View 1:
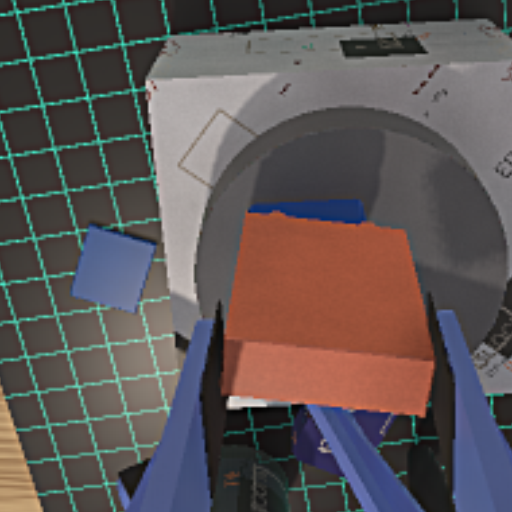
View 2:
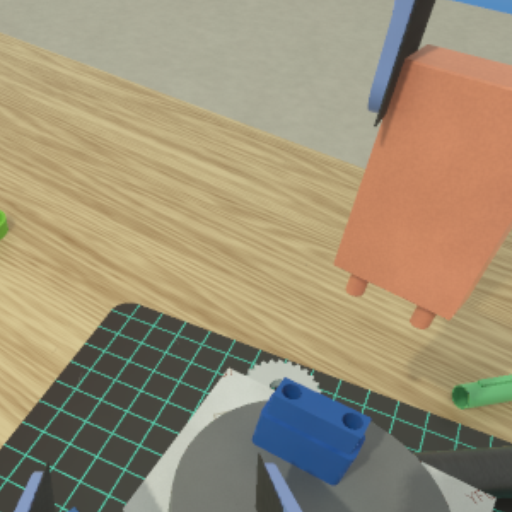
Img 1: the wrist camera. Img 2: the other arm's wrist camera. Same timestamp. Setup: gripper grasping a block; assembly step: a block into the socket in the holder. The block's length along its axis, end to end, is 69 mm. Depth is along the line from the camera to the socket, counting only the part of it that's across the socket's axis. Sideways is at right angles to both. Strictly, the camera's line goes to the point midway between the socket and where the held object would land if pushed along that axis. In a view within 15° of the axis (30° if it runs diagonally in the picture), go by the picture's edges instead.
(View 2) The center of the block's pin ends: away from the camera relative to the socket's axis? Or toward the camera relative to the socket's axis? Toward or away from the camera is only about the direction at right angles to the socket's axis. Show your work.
View 2: tip at (385, 307), socket at (321, 406)
View 1: tip at (321, 227), socket at (309, 261)
Let g be the gap along the axis, d the offset away from view 2's camera, and s the offset to the right in view 2
s ≈ 3.7 mm
In view 2 it looks 37.4 mm out along the axis: 0.66 g + 0.75 d - 0.01 s = 37.4
In view 1 it looks -8.4 mm out along the axis: 0.43 g - 0.9 d = -8.4
Solving: g = 29.9 mm, d = 23.6 mm
Answer: away
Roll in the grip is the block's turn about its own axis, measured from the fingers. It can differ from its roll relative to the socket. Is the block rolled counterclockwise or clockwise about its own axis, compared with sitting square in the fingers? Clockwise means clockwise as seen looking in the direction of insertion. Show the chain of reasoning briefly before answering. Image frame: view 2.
Across its tip, its midline runs from (346, 287) to (428, 328)
Square in the fingers, that would run from (343, 291) to (430, 323)
So it's rolled about 9° clockwise
Answer: clockwise
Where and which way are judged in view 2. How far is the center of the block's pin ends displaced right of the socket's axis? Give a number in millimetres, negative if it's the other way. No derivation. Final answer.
3.7
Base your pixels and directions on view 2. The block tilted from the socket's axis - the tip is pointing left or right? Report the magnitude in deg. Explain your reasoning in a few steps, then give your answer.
Tip at (385, 307)
50 mm back along its center line: (457, 155)
If it were straight, that would be at (465, 157)
The difference has a component of 7.7 px left
At about 4.32 px/mm, that's 7.7 / 4.32 = 1.8 mm
Its rear end leans asin(1.8 / 50) = 2° that way, so its tip points right
Answer: right, 2 degrees
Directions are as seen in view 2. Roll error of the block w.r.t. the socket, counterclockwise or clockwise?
clockwise
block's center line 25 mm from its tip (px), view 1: (323, 271)
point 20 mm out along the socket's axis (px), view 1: (312, 293)
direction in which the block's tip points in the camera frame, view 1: [0.01, -0.38, 0.92]
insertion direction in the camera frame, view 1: [-0.02, -0.38, 0.93]
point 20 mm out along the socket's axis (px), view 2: (340, 369)
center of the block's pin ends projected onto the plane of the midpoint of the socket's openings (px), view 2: (353, 367)
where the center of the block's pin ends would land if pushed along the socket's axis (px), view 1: (316, 185)
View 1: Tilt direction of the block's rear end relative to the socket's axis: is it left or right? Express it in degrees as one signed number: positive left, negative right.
2
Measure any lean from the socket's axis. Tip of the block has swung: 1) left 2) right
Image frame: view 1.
2
